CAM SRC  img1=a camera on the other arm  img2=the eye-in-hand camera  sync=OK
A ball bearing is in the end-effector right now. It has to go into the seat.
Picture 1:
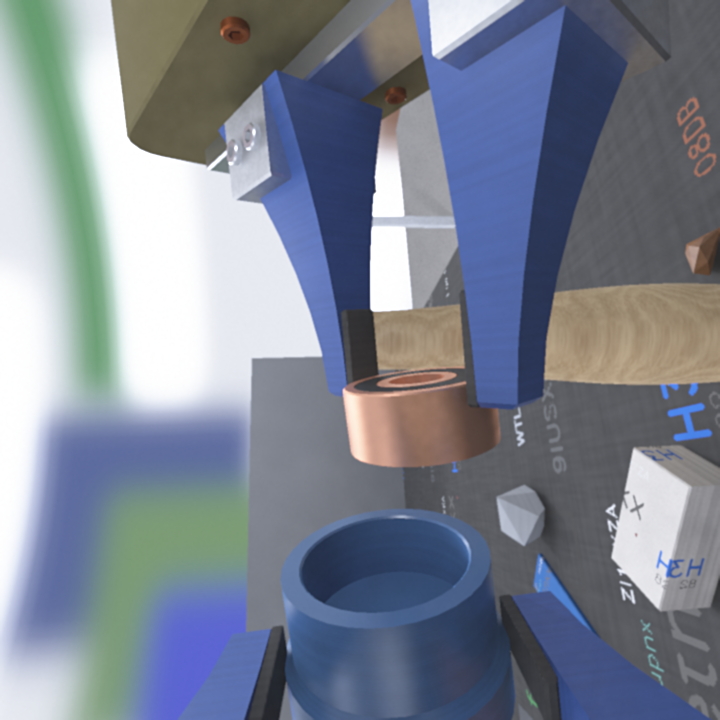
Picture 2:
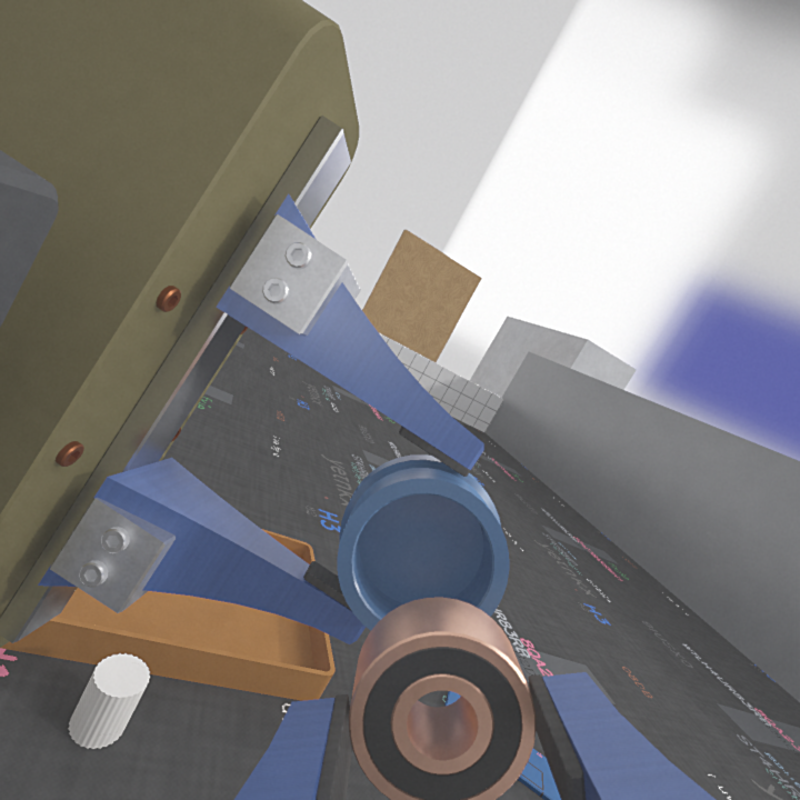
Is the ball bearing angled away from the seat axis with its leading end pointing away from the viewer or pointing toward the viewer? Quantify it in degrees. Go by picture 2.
0°
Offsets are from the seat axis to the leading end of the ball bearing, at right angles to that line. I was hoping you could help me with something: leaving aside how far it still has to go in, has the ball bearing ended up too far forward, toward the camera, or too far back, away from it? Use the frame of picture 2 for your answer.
back
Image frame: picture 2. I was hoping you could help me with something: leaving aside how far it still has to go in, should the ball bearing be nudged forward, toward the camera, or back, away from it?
forward
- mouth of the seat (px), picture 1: (383, 555)
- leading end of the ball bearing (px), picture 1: (423, 440)
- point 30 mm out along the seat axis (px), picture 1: (360, 377)
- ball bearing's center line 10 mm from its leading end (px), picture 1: (417, 386)
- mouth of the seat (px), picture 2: (423, 563)
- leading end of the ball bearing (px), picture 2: (437, 677)
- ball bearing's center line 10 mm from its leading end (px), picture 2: (441, 718)
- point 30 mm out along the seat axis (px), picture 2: (431, 645)
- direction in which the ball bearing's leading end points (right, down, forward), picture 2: [0.01, -0.03, 1.00]
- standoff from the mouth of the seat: 15.7 mm
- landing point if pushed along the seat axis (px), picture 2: (431, 629)
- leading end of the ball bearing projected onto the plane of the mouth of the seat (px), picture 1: (433, 522)
